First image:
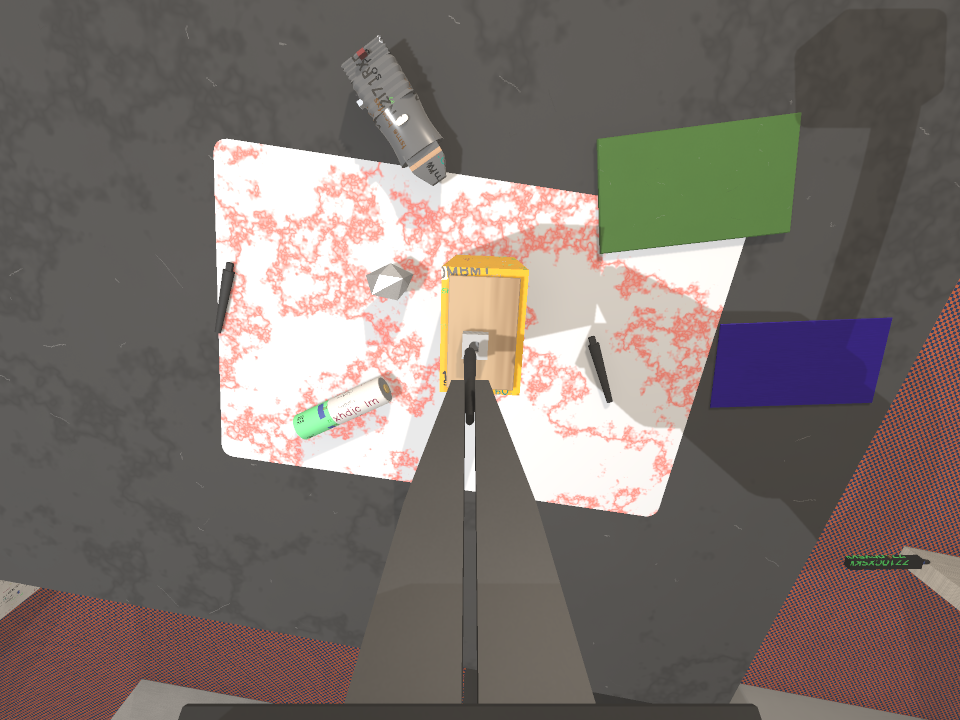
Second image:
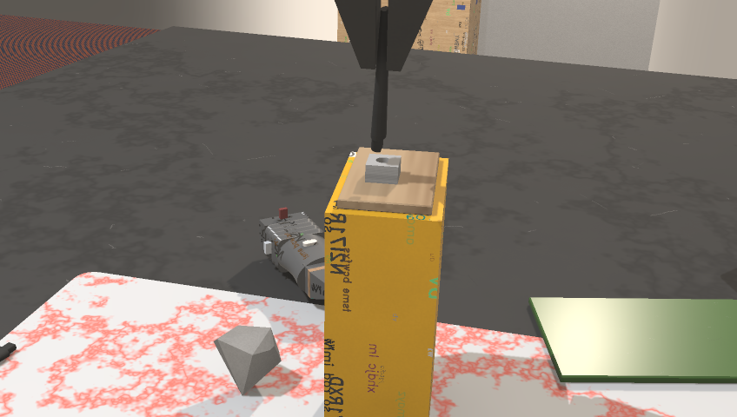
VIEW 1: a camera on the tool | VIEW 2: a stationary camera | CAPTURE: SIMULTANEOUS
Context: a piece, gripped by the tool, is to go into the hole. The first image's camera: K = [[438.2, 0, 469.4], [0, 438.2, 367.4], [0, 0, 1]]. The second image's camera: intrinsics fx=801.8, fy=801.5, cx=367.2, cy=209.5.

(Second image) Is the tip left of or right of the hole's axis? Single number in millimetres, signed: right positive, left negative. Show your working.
Tip at (377,149), hole at (383,160)
Gap along the axis ≈ 4.0 mm
Pushed straight in, it lands at (377,160)
Its miss has a component of 6.1 px left
Scale that way ≈ 3.1 px/mm
Offset = 6.1 / 3.1 = 2.0 mm
Answer: -2.0
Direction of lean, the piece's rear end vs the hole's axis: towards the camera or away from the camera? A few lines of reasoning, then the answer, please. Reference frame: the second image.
If it were straight, the piece would be seen about 70° from end-on
It's seen about 59° from end-on
Its rear end leans 70 - 59 = 11° towards the camera, so its tip points away from the camera
Answer: towards
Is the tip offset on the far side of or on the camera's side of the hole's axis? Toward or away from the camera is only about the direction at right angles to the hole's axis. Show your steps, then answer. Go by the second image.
The second image: tip at (377,149), hole at (383,160)
The first image: tip at (469,352), hole at (474,347)
Let g be the gap along the axis, d the offset away from the second image's camera, and s the offset to the right in the second image
s ≈ -2.0 mm
In the second image it looks 3.5 mm out along the axis: 0.94 g + 0.35 d = 3.5
In the first image it looks 2.1 mm out along the axis: 0.25 g - 0.96 d - 0.14 s = 2.1
Solving: g = 4.0 mm, d = -0.8 mm
Answer: camera's side
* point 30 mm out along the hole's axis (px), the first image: (473,369)
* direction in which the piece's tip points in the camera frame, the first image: [0.00, -0.47, 0.88]
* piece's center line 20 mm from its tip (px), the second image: (380,92)
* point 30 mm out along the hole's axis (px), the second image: (386,68)
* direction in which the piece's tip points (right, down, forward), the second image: [-0.04, 0.81, 0.58]
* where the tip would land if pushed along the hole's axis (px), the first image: (470,349)
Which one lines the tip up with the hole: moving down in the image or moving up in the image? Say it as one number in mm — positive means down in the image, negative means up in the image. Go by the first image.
-1.0
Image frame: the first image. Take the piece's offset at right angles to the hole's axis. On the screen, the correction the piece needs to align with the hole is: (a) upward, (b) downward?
(a) upward
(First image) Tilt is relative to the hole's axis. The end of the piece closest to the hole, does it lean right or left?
It leans left.
